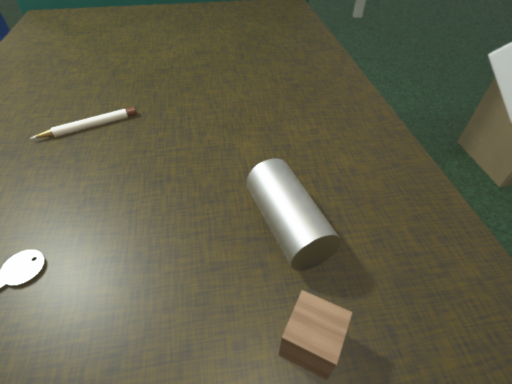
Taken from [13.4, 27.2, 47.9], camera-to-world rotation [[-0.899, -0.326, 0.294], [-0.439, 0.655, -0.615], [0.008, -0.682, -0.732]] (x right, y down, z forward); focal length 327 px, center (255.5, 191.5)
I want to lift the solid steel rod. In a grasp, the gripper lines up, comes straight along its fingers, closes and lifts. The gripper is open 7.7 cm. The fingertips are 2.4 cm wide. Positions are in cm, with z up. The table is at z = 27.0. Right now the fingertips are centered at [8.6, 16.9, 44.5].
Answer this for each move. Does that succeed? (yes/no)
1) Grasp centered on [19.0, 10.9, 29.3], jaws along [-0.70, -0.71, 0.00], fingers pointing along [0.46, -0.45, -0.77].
yes
